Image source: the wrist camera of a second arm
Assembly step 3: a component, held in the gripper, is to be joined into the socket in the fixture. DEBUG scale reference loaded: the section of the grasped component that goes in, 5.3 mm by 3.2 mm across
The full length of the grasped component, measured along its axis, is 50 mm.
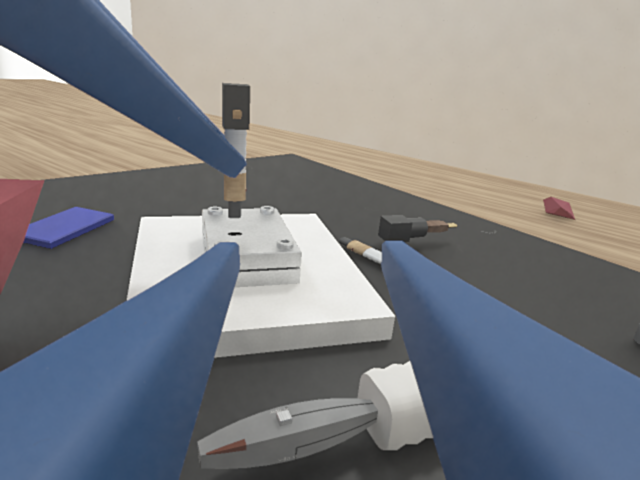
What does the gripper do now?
It's lined up and straight, so slide it straight in.
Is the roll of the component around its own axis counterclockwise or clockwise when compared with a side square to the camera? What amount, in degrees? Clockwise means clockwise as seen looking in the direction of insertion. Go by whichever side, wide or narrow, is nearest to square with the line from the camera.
Can't tell exactly from this view: somewhere between 7.0 deg clockwise and 28.0 deg counterclockwise. A closer look or another angle would help.
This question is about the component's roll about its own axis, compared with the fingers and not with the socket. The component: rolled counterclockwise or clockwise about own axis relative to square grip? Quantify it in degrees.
Can't tell exactly from this view: probably between 12.0 deg clockwise and 23.0 deg counterclockwise. I'd look again from closer, or from another side.
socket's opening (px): [235, 233]
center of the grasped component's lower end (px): [234, 217]
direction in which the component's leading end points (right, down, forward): [-0.08, 0.92, 0.38]
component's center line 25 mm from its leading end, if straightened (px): [235, 154]
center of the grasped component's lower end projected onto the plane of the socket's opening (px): [234, 233]
